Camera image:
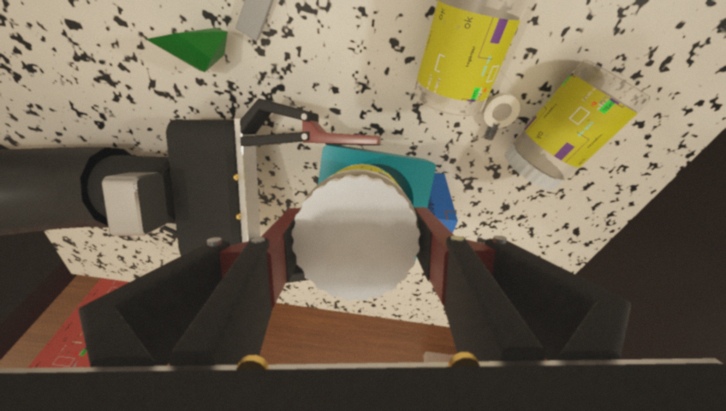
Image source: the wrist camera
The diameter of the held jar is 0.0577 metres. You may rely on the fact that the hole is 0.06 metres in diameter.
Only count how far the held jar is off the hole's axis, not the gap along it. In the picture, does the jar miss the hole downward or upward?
It misses upward in the picture.

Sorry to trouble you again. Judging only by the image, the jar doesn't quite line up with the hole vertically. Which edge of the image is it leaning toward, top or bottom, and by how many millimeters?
Top, 3.2 mm

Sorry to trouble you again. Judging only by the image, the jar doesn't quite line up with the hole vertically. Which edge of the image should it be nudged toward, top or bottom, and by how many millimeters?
Bottom, 3.2 mm

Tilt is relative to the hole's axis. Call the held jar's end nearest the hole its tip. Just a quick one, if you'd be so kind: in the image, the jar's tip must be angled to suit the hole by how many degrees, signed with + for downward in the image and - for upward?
-3.9°

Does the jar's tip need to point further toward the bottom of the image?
No

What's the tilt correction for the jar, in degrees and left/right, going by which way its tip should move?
2.5° left

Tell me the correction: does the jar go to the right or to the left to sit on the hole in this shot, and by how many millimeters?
To the right, 11.0 millimeters

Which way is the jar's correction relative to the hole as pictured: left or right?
Right

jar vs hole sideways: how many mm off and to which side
11.0 mm, left
